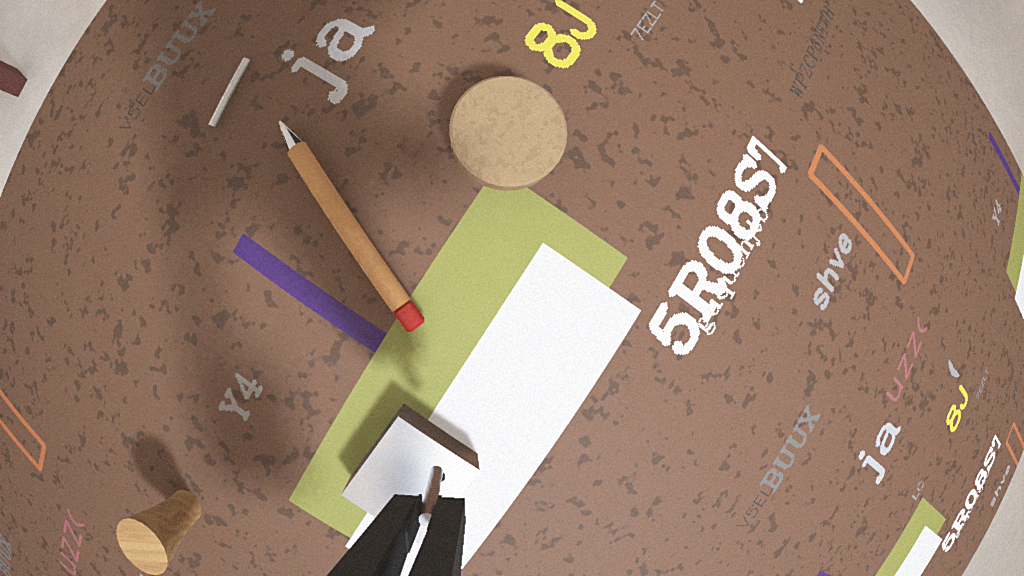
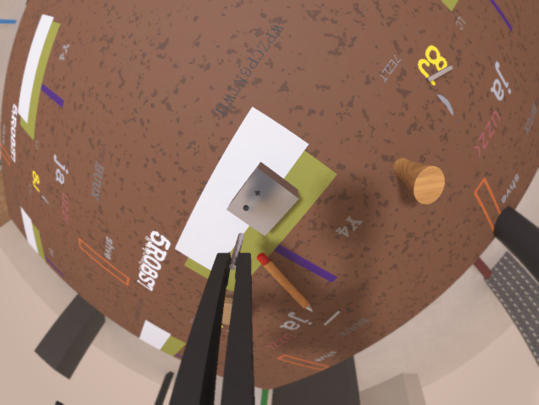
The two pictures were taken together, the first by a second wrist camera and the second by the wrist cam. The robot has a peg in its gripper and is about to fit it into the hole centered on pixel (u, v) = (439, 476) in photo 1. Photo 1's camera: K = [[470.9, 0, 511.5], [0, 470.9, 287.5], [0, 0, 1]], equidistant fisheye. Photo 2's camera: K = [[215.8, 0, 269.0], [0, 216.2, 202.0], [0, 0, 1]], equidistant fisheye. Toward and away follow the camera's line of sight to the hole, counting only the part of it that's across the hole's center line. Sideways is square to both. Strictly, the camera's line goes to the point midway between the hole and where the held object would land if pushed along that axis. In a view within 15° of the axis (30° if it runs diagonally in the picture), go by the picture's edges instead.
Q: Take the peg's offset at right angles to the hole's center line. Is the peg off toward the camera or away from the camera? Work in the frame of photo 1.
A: toward the camera
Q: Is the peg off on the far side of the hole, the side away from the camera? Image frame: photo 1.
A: No
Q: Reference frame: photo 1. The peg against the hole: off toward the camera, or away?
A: toward the camera
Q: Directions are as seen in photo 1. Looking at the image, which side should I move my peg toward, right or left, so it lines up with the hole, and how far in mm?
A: Right, 1 mm
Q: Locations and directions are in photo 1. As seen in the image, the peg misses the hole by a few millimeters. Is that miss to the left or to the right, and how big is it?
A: To the left, 1 mm
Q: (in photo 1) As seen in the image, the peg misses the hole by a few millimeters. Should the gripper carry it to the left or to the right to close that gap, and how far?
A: To the right, 1 mm
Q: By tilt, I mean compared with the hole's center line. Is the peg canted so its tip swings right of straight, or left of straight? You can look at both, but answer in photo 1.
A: Right
